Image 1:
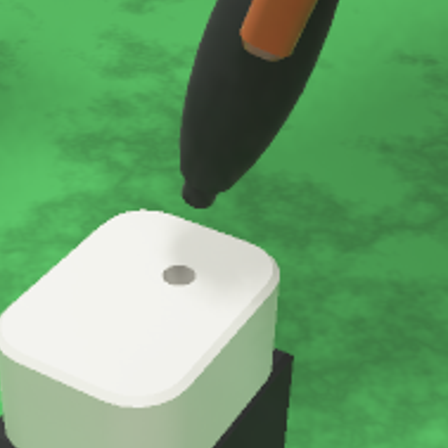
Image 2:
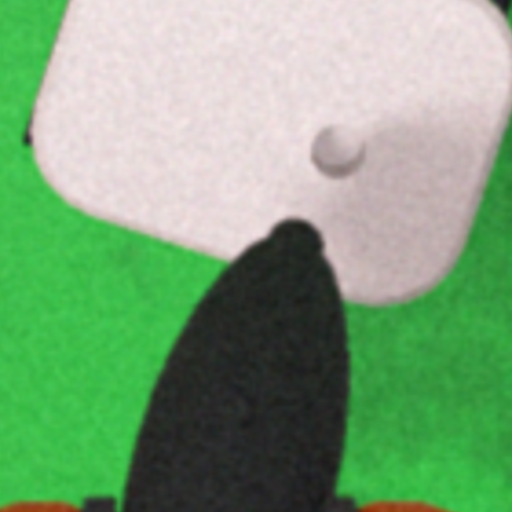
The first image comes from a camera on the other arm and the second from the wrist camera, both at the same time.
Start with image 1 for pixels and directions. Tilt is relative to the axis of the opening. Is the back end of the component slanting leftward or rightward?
It slants rightward.
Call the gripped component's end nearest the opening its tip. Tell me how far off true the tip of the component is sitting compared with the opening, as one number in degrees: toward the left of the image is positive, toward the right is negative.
14°
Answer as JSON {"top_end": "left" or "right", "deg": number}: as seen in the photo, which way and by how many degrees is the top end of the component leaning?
{"top_end": "right", "deg": 14}
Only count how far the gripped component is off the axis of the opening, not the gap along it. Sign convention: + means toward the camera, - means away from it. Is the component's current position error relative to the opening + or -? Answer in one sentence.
The error is +.
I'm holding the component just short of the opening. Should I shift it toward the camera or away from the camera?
I should shift it away from the camera.
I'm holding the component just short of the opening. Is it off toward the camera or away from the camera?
It's off toward the camera.
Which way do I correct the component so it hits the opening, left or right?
left
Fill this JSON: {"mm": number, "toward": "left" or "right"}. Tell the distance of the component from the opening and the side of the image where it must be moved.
{"mm": 2.2, "toward": "left"}
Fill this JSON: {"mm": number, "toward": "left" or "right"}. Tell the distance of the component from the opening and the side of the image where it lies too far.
{"mm": 2.2, "toward": "right"}
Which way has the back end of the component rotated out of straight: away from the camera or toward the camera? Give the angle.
Toward the camera, 14°
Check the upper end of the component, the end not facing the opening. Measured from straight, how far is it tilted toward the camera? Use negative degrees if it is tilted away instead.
14°
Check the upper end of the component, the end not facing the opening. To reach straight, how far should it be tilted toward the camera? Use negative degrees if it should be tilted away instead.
-14°
